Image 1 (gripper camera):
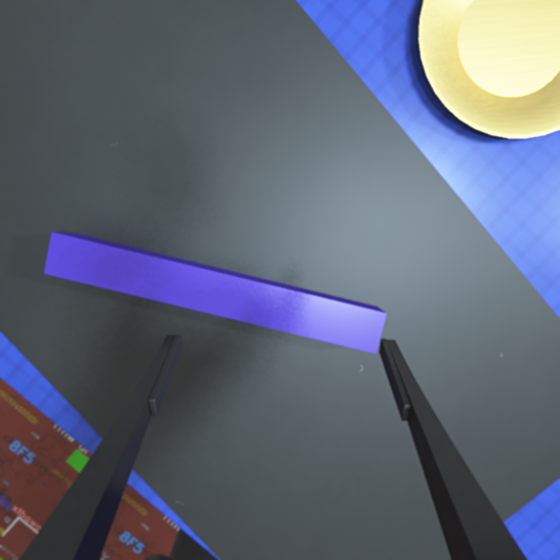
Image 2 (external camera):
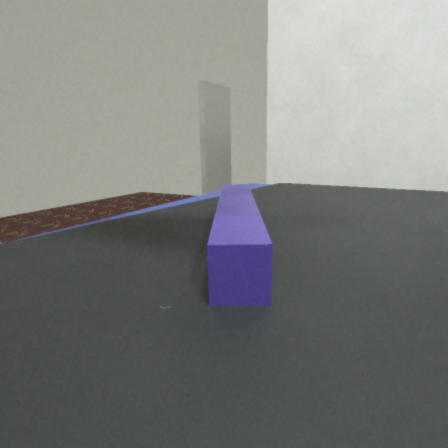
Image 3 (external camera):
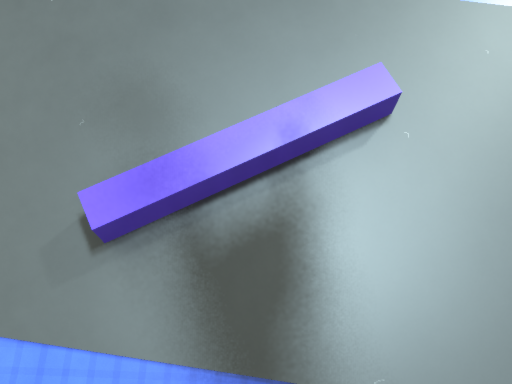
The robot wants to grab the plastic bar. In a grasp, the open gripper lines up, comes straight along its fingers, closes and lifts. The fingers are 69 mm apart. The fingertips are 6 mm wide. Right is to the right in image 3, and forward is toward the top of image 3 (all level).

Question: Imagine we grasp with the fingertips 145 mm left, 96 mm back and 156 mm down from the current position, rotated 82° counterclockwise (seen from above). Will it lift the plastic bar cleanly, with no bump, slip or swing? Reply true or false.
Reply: false
